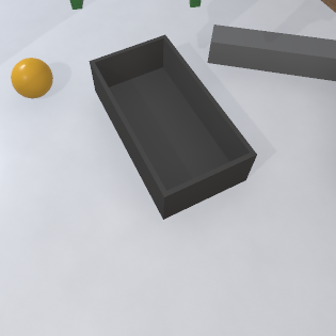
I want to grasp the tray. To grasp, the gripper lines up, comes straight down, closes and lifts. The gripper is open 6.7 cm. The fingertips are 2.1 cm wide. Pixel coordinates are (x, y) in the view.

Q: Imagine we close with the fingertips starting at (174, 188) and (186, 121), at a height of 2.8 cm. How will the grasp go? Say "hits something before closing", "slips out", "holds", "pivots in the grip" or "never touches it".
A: hits something before closing
